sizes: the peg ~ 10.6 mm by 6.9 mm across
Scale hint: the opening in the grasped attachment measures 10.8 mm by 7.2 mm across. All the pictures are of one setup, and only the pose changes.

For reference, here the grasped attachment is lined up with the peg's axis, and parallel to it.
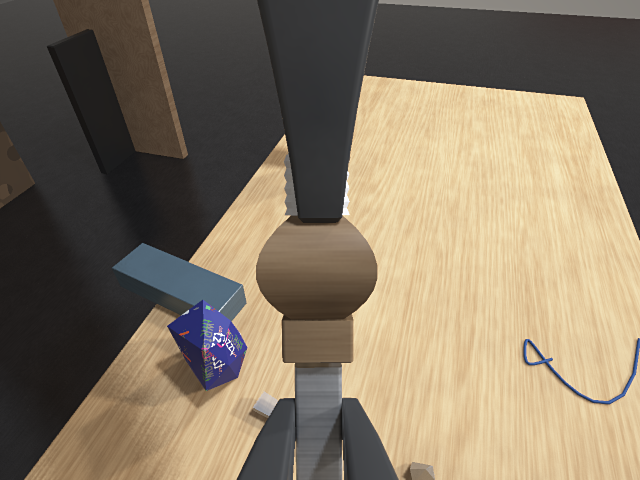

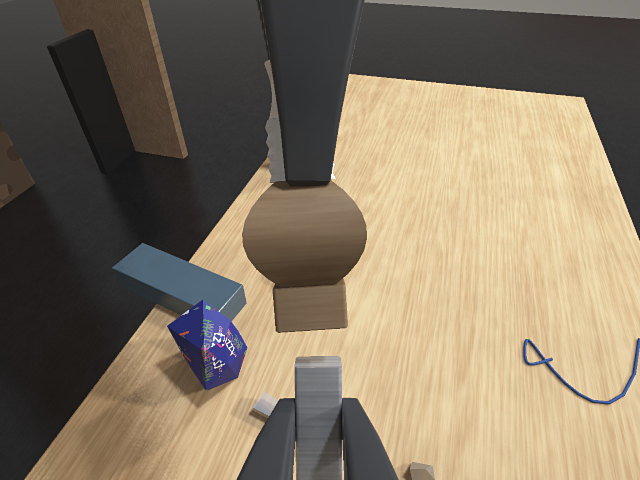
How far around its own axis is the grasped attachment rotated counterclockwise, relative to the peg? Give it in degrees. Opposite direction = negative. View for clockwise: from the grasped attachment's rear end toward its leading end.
1
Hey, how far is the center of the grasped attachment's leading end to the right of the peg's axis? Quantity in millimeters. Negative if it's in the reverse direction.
-1.3
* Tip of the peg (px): (318, 361)
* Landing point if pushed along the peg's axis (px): (312, 363)
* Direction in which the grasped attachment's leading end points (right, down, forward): [0.07, 0.99, 0.09]

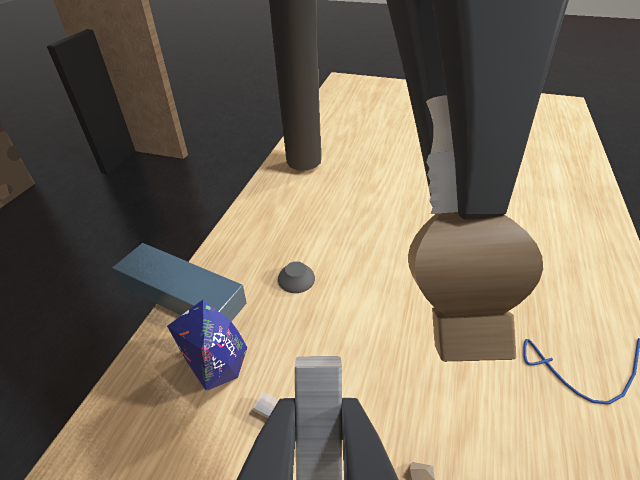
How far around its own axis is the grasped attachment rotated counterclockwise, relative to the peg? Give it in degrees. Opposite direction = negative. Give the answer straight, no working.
-8
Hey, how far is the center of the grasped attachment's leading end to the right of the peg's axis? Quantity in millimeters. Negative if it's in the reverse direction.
34.5
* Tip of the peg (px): (318, 361)
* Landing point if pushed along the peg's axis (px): (472, 363)
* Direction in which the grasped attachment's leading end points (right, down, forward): [0.08, 1.00, 0.04]
